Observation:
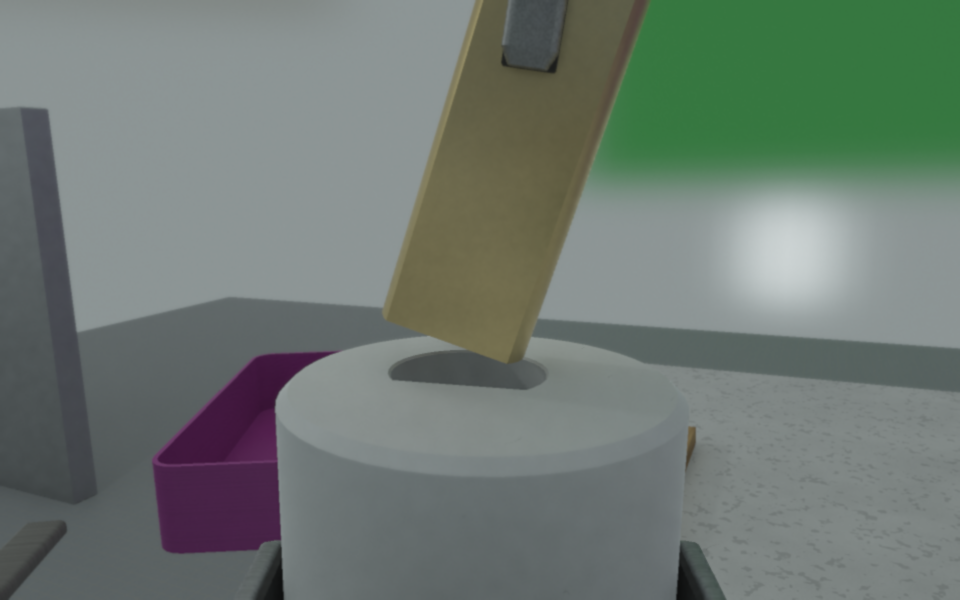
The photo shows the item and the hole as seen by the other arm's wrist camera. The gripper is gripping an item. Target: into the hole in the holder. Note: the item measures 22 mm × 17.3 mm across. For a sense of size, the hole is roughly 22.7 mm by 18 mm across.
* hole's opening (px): (468, 370)
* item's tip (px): (454, 331)
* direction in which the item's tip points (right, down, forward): [-0.31, 0.92, 0.24]
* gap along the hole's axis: 5.4 mm
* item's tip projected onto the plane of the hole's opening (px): (453, 366)
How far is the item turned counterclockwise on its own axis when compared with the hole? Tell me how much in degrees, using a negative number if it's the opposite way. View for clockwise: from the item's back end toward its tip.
3
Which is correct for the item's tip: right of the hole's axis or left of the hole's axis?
left
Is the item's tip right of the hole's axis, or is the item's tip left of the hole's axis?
left
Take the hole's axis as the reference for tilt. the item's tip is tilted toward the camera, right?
no
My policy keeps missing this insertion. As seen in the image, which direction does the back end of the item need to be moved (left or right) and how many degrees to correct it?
Left, 17 degrees
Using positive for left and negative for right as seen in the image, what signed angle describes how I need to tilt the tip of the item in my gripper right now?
-17°
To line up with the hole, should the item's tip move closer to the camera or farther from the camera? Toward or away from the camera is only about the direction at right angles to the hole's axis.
closer
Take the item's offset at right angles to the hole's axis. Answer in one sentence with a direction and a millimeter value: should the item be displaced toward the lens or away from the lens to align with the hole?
It should be displaced 2.4 mm toward the lens.
